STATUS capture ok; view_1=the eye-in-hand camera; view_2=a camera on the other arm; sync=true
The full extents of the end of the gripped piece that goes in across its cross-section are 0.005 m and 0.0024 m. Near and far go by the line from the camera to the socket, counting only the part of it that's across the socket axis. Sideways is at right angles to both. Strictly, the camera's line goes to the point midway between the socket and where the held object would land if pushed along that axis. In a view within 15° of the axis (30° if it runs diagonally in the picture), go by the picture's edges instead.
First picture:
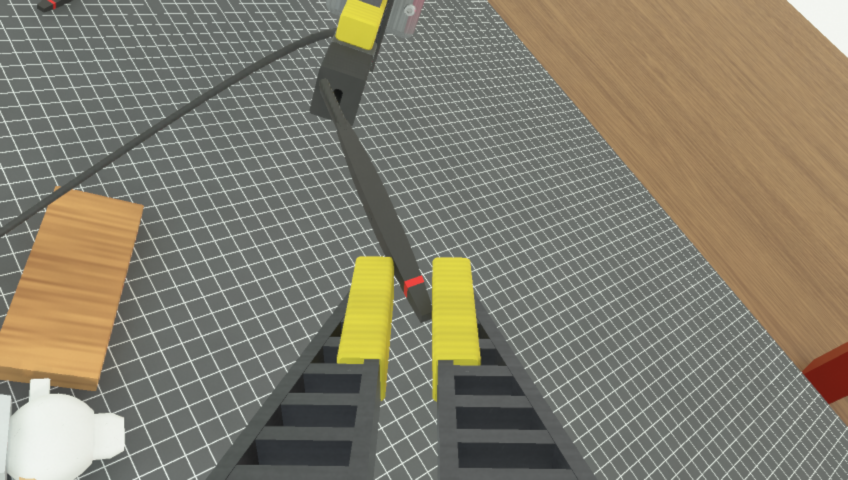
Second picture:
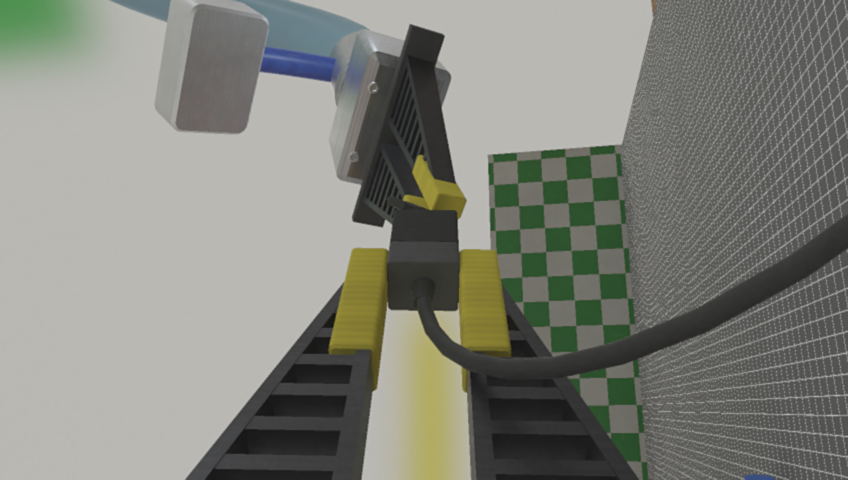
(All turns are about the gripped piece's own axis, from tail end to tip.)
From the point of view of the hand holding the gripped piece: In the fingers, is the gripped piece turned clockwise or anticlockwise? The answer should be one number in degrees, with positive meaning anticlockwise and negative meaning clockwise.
-3
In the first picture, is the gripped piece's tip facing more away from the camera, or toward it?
away
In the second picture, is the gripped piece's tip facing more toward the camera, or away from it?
toward
